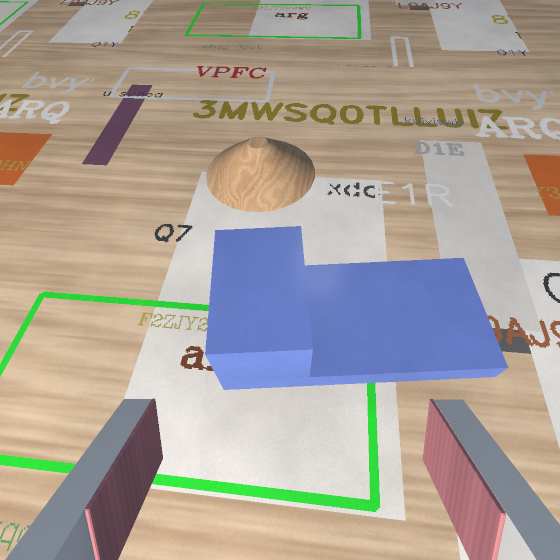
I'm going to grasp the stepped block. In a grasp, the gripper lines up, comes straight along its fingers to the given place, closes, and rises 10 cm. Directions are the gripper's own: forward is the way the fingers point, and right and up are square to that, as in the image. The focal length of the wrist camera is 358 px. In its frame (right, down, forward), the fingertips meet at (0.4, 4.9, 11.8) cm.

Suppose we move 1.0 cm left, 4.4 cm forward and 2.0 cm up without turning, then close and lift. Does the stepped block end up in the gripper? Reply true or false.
true

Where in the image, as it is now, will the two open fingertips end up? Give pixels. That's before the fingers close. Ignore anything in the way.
(167, 321) and (370, 320)
